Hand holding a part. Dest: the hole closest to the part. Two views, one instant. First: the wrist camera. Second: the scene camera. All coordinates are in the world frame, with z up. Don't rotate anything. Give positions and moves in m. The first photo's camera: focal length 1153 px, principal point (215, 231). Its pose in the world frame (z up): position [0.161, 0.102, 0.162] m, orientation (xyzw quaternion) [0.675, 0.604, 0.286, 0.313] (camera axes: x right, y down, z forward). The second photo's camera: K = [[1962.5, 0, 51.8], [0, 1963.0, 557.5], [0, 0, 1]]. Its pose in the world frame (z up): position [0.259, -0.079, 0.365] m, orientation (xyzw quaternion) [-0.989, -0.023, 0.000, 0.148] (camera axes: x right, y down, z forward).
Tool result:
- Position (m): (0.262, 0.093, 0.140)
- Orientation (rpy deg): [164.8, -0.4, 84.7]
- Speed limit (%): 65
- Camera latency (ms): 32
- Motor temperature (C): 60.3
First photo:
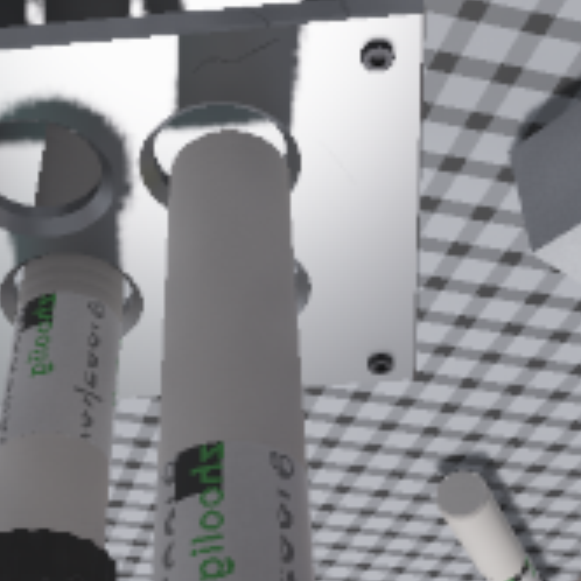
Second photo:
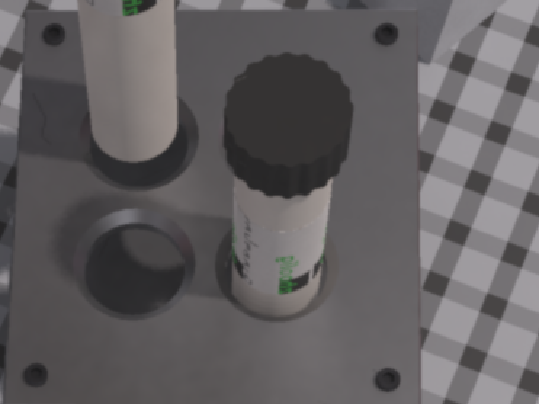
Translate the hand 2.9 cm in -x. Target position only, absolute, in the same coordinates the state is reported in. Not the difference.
(0.233, 0.093, 0.140)
